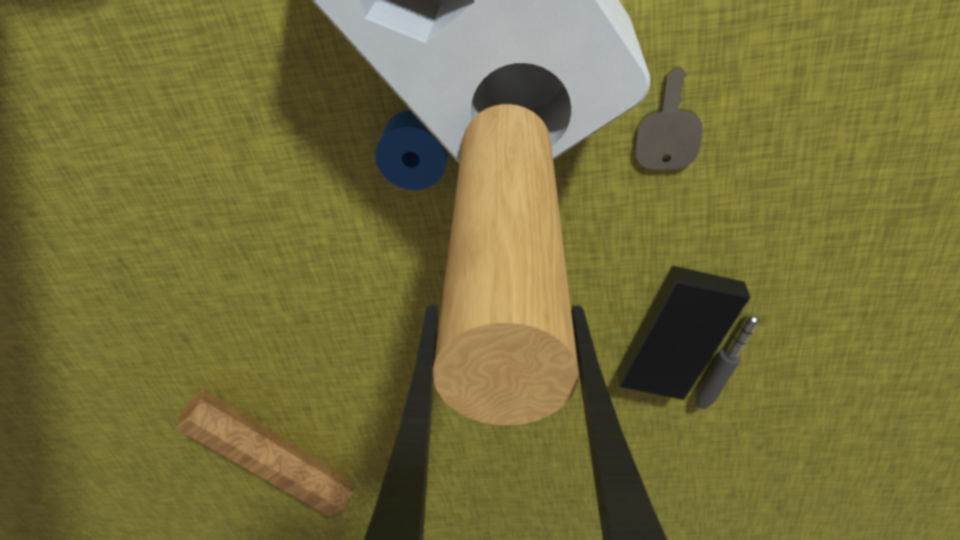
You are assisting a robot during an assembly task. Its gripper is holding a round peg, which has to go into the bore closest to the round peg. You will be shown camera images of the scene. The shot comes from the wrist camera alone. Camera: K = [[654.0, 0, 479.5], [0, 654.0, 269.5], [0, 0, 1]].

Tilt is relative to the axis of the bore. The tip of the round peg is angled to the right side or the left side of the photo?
It is angled to the left side.

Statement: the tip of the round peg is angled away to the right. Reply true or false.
false

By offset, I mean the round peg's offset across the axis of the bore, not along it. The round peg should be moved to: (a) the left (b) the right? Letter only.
b

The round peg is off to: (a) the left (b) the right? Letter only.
a

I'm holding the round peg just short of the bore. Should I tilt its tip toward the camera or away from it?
Toward the camera.

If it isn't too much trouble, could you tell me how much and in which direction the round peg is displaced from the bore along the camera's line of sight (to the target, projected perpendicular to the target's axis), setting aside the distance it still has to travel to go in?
12.3 mm away from the camera
